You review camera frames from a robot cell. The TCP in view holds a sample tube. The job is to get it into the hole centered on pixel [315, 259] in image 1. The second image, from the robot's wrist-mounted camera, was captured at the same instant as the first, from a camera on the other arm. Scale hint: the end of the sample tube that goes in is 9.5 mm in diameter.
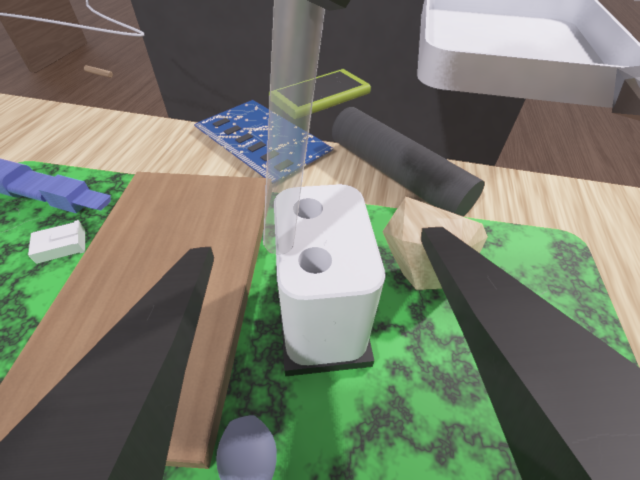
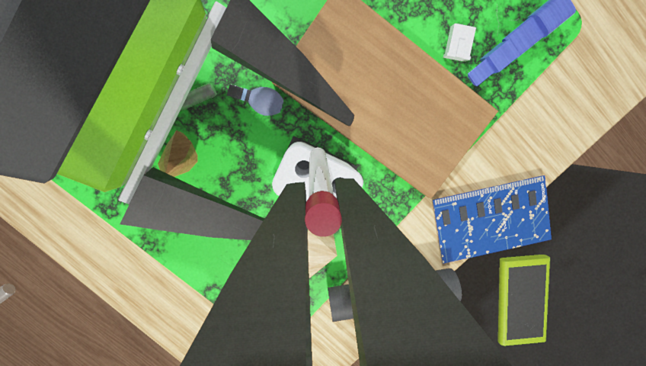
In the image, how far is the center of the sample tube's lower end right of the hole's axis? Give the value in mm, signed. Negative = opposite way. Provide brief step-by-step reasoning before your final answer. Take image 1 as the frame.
Tip at (278,244), hole at (315,259)
Gap along the axis ≈ 4.5 mm
Pushed straight in, it lands at (279,253)
Its miss has a component of 35.3 px left
Scale that way ≈ 3.14 px/mm
Offset = 35.3 / 3.14 = 11.2 mm
Answer: -11.2
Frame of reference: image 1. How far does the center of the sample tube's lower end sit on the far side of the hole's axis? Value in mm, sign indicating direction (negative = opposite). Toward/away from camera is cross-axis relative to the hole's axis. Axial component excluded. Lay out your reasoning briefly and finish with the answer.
Tip at (278,244), hole at (315,259)
Gap along the axis ≈ 4.5 mm
Pushed straight in, it lands at (279,253)
Its miss has a component of 8.0 px away from the camera
Scale that way ≈ 2.43 px/mm
Offset = 8.0 / 2.43 = 3.3 mm
Answer: +3.3
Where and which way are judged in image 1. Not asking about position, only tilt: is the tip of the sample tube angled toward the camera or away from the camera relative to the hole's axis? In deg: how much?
3 degrees toward
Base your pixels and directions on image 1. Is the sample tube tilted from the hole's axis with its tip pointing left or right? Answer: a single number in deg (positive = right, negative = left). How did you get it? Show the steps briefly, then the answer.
Tip at (278,244)
50 mm back along its center line: (292,84)
If it were straight, that would be at (261,87)
The difference has a component of 30.8 px right
At about 4.74 px/mm, that's 30.8 / 4.74 = 6.5 mm
Its tail end leans asin(6.5 / 50) = 7° that way, so its tip points left
Answer: -7
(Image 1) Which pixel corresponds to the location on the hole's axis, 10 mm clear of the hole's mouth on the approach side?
(315,238)
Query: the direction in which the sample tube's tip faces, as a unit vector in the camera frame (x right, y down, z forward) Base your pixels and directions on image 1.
[-0.14, 0.70, 0.70]
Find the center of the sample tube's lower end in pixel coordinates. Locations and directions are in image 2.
(317,155)
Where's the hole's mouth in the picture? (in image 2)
(303,169)
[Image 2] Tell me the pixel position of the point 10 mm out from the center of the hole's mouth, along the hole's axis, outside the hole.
(303,171)
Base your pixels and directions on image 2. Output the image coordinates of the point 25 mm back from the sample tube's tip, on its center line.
(318,166)
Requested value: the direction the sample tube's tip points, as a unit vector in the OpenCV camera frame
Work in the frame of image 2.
[-0.03, -0.30, 0.95]
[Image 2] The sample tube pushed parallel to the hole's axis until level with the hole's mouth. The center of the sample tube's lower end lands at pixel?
(317,154)
